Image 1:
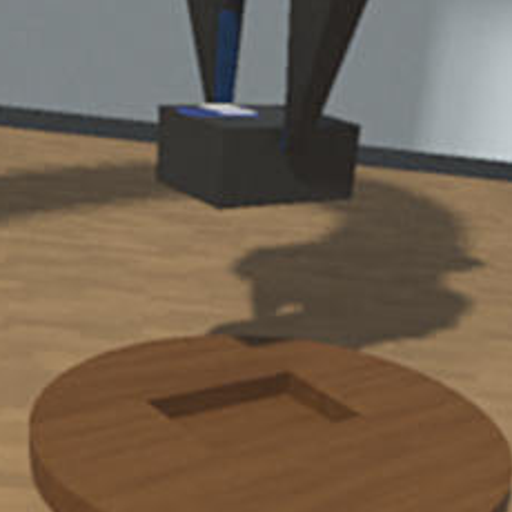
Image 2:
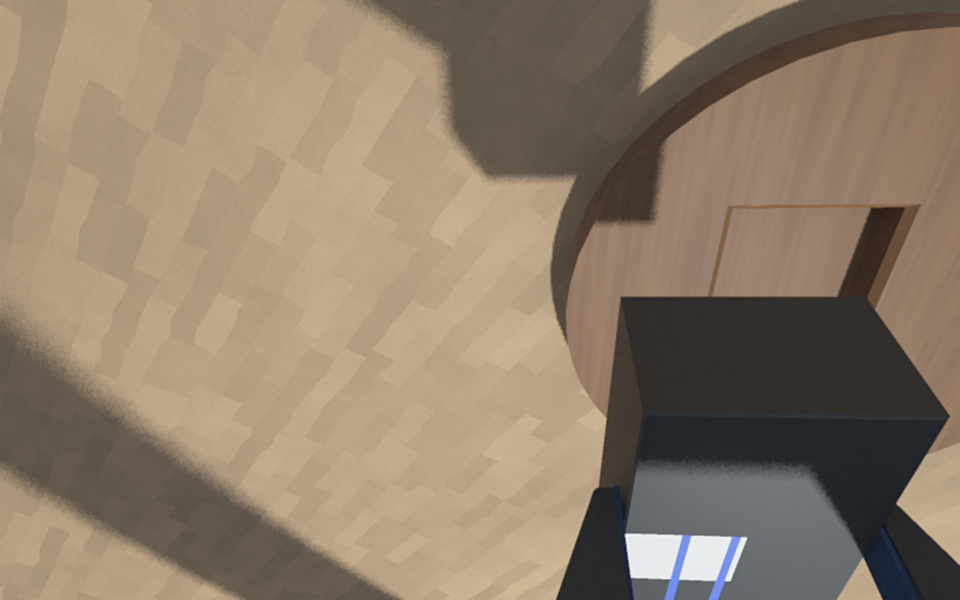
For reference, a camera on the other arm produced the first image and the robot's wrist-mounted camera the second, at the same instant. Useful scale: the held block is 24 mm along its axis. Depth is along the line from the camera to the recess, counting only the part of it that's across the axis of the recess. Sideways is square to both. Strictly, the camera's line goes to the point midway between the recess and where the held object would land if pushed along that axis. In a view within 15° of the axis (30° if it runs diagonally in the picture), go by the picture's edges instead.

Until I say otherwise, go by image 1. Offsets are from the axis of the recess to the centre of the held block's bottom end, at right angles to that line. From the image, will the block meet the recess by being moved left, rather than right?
No

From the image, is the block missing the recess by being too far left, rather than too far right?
Yes

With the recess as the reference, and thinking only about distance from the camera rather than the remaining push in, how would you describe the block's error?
Further from the camera than the target

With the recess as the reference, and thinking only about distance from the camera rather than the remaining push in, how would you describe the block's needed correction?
Closer to the camera

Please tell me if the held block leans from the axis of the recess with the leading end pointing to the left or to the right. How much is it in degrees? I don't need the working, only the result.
0°
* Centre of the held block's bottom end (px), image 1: (255, 191)
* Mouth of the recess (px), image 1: (257, 403)
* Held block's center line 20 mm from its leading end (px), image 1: (260, 128)
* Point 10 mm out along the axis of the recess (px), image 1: (259, 375)
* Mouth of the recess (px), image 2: (790, 305)
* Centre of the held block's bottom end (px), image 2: (709, 413)
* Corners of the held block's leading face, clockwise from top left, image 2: (620, 294), (864, 295), (777, 503), (596, 498)
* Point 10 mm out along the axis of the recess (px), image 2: (803, 329)
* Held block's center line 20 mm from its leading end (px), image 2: (739, 511)
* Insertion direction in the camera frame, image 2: [0.06, -0.60, 0.80]
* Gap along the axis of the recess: 57.7 mm
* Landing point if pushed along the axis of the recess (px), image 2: (656, 240)
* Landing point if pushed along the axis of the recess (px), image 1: (241, 351)

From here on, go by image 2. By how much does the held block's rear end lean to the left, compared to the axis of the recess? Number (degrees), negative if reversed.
0

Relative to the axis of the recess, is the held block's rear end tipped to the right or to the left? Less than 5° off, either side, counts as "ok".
ok

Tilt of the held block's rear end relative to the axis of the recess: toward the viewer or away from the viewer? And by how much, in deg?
0°
